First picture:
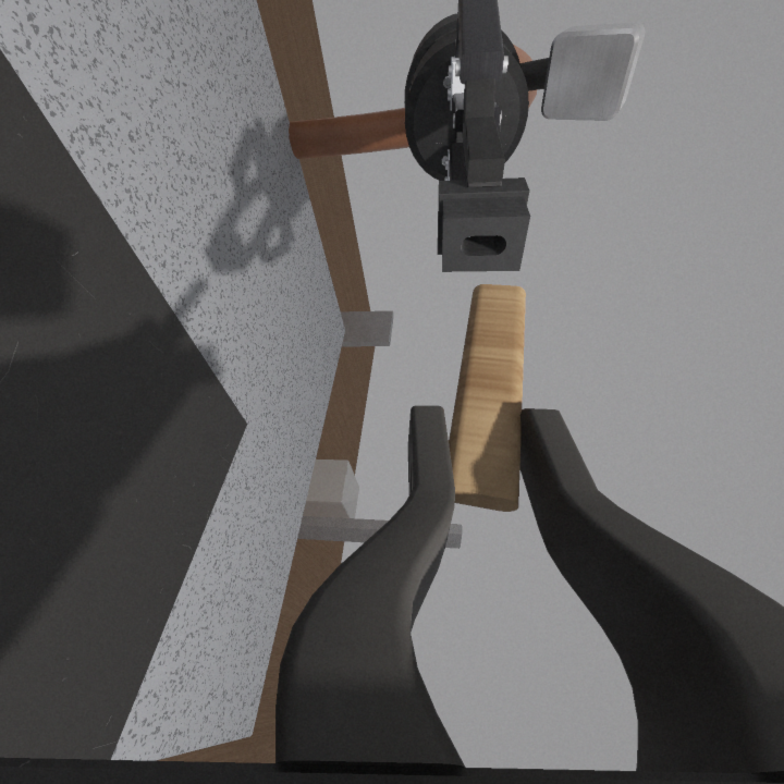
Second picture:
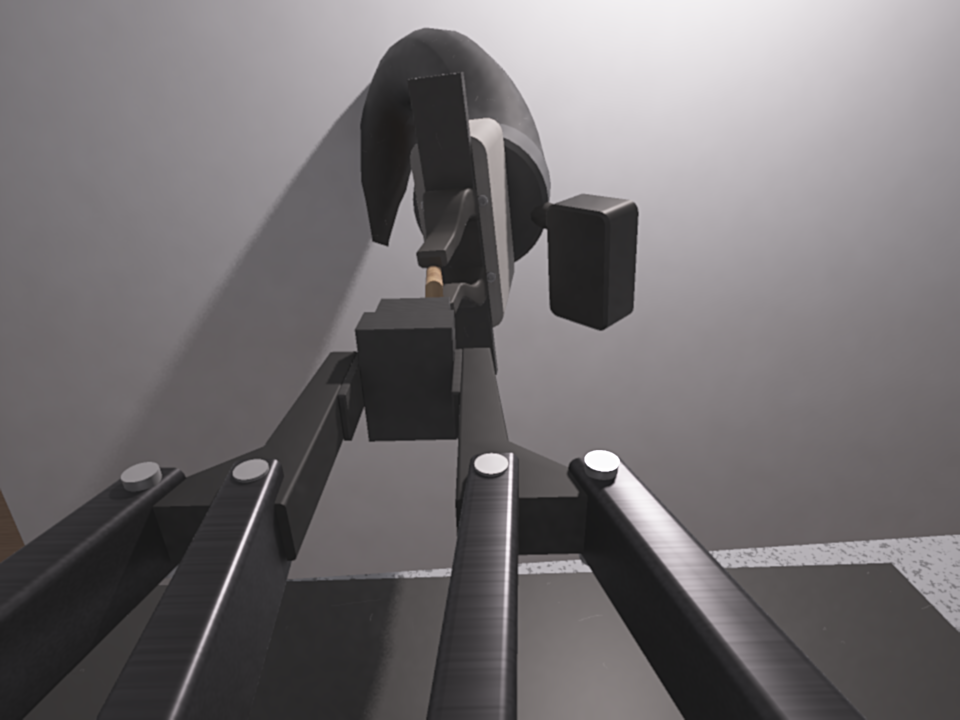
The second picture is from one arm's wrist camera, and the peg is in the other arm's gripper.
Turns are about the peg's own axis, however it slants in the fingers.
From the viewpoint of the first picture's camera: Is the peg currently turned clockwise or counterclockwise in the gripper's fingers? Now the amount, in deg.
counterclockwise, 7°
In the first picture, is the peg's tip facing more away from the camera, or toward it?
away
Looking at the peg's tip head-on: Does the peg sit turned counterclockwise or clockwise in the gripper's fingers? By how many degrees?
clockwise, 7°
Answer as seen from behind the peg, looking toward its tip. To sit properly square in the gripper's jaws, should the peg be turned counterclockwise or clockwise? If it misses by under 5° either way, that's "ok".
clockwise
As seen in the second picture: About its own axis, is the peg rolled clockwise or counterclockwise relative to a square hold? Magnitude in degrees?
clockwise, 7°
